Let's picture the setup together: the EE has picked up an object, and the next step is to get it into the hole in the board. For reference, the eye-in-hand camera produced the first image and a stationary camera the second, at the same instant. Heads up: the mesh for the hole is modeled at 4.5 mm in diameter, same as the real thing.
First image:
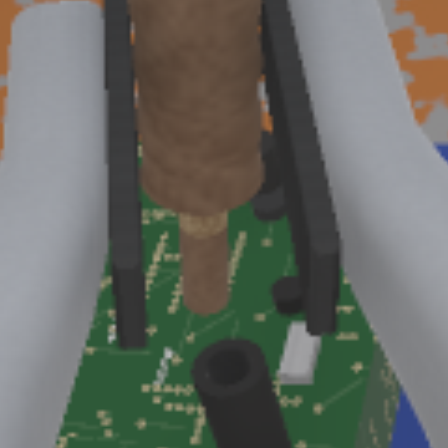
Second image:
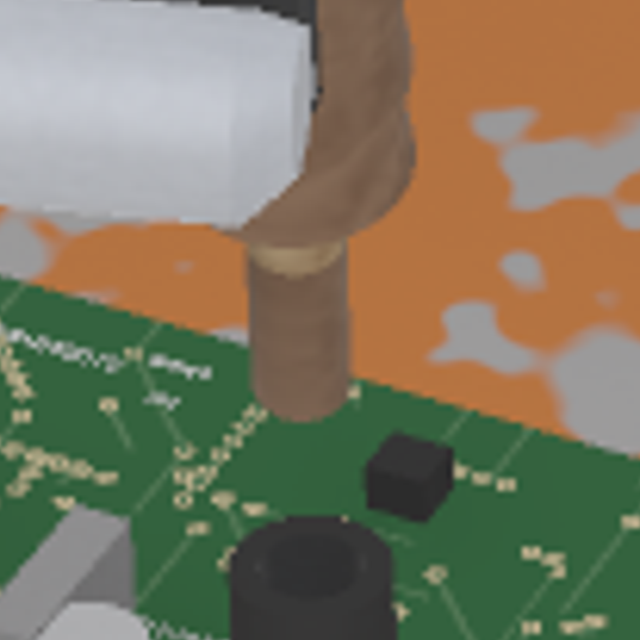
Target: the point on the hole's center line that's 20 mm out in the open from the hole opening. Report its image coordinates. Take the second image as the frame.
[295, 194]

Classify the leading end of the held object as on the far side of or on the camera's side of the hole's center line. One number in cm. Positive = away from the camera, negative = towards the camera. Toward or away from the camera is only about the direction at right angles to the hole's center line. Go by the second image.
0.00

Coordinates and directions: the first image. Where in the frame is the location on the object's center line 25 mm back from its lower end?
[197, 72]

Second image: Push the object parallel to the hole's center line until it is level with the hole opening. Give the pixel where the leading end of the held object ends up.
[309, 566]

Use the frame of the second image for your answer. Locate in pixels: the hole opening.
[311, 566]

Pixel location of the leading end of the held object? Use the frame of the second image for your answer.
[302, 385]

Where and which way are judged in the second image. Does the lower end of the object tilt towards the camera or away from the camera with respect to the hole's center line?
Away

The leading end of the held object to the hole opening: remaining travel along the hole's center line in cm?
0.99 cm

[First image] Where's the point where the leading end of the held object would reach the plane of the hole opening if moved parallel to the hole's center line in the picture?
[228, 367]

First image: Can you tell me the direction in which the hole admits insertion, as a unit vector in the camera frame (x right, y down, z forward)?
[0.28, 0.78, 0.55]

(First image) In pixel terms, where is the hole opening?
[228, 366]

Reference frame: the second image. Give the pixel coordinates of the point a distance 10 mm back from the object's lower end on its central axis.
[295, 229]

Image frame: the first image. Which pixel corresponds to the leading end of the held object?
[205, 298]

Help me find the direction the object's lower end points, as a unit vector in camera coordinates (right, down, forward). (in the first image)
[0.09, 0.83, 0.55]

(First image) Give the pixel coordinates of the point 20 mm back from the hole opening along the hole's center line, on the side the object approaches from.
[179, 220]
